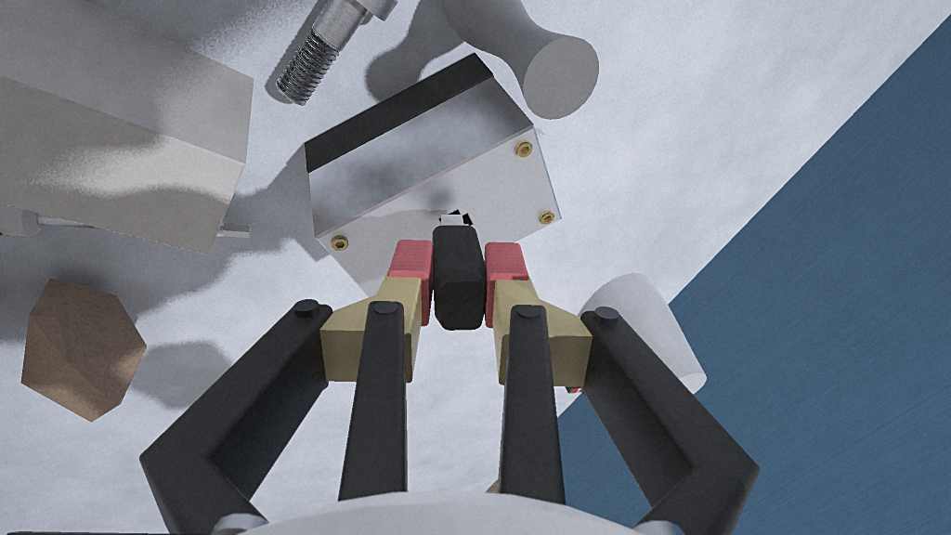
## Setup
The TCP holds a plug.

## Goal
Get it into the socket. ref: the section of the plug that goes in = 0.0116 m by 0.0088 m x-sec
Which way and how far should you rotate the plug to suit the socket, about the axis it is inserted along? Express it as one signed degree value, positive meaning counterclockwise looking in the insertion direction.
+26°

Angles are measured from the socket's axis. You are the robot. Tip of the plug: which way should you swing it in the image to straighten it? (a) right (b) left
b

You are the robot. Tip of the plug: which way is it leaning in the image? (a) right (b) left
a

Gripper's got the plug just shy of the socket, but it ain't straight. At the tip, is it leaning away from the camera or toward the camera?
Away

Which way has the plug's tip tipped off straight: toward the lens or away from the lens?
Away from the lens, by 18°.

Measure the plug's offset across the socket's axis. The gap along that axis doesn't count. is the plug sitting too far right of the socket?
no

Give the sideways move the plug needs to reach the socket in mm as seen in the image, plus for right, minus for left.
+1.8 mm

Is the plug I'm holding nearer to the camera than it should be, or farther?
It's nearer than it should be.
